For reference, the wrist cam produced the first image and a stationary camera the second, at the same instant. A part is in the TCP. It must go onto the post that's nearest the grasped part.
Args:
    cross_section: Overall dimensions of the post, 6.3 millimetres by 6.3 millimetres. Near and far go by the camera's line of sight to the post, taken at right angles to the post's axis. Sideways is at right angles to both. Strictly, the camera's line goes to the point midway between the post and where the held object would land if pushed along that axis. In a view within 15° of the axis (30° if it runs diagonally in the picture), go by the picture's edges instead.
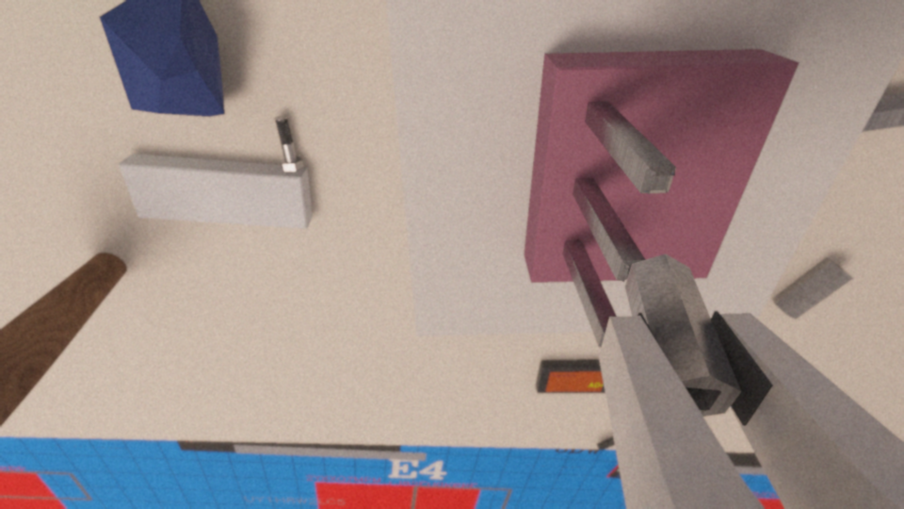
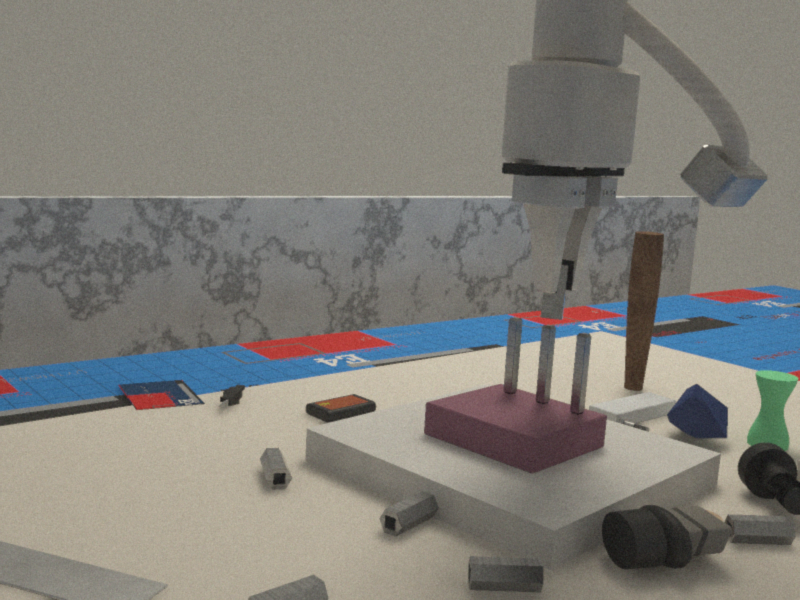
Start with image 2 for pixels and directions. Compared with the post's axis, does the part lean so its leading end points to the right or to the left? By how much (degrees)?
1° left

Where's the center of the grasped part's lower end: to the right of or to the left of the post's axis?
Right

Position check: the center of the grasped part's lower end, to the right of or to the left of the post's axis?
Right

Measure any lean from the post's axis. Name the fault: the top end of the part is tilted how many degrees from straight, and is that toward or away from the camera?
10 degrees away from the camera

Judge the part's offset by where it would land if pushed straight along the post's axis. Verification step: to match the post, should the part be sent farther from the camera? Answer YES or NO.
YES

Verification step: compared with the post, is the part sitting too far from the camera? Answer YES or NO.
NO

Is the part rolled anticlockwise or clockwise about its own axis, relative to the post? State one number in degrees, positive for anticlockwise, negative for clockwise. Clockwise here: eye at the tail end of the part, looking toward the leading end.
1
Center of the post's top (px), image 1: [633, 274]
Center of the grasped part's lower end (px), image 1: [655, 276]
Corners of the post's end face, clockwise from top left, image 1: [625, 266], [646, 265], [641, 282], [620, 282]
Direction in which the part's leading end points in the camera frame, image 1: [0.13, -0.65, 0.75]
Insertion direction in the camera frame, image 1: [-0.02, -0.59, 0.81]
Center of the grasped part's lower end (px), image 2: [551, 318]
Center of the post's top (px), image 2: [549, 325]
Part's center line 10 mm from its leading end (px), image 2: [553, 301]
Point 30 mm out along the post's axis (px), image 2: [553, 275]
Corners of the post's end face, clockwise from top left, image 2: [543, 324], [548, 324], [555, 325], [550, 326]
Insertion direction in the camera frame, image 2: [-0.06, 0.98, 0.18]
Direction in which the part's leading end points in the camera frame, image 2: [-0.11, 0.99, 0.01]
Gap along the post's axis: 4.9 mm
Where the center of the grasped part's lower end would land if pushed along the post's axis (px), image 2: [550, 326]
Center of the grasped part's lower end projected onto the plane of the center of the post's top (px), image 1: [647, 263]

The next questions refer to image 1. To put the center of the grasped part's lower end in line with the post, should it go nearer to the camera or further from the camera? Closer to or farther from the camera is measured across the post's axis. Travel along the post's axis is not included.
Further
